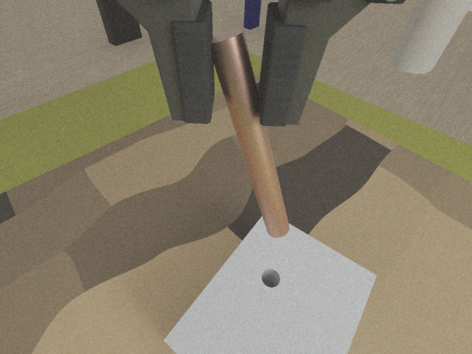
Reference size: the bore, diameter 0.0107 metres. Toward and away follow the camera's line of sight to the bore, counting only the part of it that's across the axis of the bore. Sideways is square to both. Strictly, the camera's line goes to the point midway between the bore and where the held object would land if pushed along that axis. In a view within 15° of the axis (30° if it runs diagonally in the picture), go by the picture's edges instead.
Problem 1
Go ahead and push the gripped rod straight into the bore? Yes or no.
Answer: No. Swing the gripped rod's back end 20° to the right and 3° toward the viewer, pivoting on its tip. Shift the gripped rod 4.1 mm to the right and 3.4 mm toward the viewer. Then slide it straight in.
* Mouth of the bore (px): (270, 277)
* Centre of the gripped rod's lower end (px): (277, 228)
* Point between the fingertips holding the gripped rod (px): (235, 108)
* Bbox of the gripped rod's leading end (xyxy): [266, 219, 289, 237]
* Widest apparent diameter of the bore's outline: 20 px
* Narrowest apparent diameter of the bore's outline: 18 px
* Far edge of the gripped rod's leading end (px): (281, 219)
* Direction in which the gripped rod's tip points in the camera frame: [0.28, 0.75, 0.60]
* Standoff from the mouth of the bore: 47.3 mm
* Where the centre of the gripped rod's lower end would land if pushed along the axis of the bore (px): (265, 269)
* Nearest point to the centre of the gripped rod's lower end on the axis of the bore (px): (284, 237)
